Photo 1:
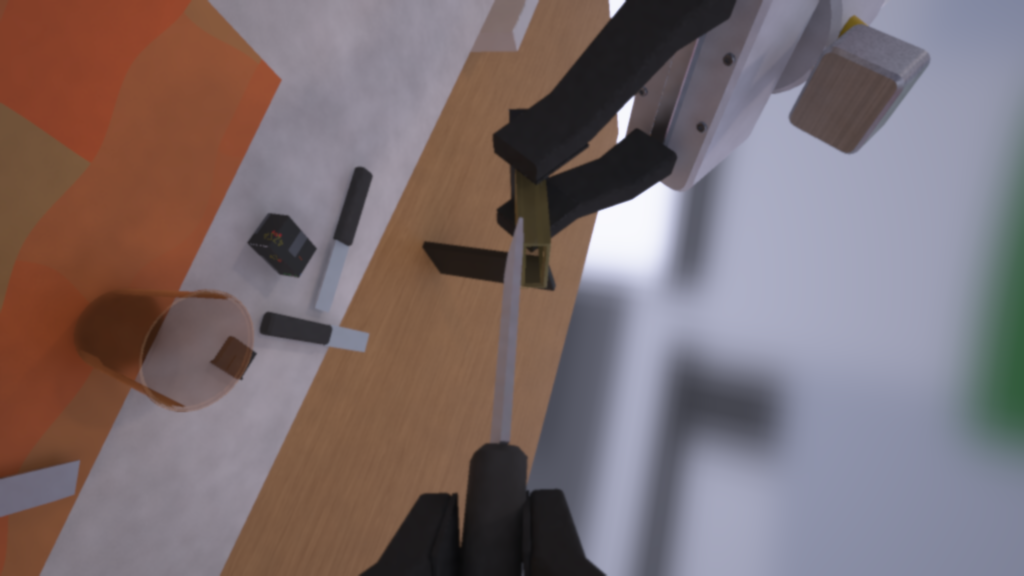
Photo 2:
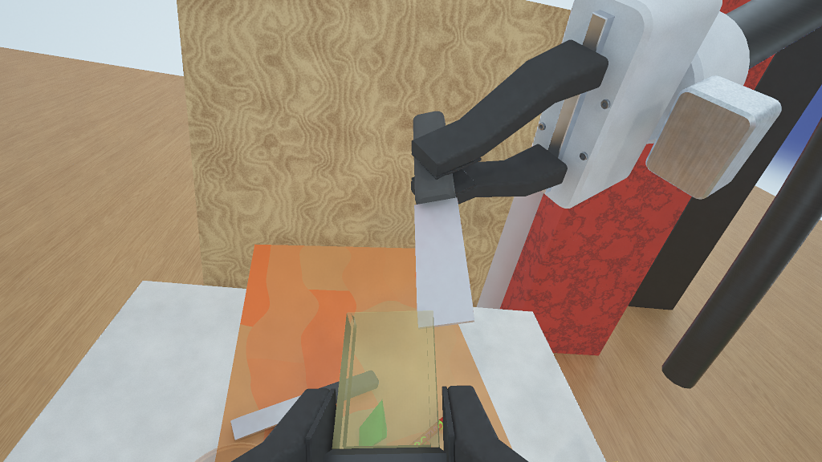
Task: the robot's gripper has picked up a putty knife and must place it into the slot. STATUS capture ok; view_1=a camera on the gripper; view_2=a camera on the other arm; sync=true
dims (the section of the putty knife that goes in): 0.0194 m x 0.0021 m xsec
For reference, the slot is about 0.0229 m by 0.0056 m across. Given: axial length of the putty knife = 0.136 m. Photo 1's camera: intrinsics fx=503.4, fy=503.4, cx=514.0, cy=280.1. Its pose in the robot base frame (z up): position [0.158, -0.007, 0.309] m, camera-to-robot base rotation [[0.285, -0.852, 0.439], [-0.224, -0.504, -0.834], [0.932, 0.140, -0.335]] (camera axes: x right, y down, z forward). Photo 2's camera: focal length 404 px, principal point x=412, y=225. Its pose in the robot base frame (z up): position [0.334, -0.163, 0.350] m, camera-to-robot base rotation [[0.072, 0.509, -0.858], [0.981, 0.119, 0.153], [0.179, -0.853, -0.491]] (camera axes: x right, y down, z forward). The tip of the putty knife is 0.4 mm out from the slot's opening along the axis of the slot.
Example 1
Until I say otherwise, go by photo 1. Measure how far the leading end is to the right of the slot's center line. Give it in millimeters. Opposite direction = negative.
-5.4
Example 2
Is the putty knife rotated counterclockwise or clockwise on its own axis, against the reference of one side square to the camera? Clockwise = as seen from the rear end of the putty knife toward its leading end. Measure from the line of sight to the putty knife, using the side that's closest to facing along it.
clockwise
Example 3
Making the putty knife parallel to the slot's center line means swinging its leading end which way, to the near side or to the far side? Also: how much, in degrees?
0 degrees
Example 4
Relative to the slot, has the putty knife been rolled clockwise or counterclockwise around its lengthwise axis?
clockwise
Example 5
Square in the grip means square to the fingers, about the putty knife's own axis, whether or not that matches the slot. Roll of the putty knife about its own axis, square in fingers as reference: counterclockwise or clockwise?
clockwise
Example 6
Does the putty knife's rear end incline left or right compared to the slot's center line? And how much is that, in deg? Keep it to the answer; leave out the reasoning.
left, 6 degrees
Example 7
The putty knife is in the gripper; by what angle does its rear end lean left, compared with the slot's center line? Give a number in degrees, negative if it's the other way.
6
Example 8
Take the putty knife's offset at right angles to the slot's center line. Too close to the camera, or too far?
Too close.
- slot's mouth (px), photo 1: x=533, y=267
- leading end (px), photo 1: x=515, y=236
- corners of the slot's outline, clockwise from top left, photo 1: x=526, y=248, x=543, y=247, x=540, y=285, x=524, y=285
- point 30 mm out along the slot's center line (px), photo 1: x=539, y=351
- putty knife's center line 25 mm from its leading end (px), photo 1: x=509, y=310
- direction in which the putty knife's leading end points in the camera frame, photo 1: [0.06, -0.85, 0.52]
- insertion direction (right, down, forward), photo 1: [-0.03, -0.85, 0.52]
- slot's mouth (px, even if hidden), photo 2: x=391, y=318
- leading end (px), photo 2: x=446, y=324
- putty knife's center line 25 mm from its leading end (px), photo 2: x=441, y=267
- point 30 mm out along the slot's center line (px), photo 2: x=393, y=245
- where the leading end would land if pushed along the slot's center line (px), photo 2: x=446, y=325
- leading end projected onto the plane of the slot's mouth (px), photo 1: x=515, y=235
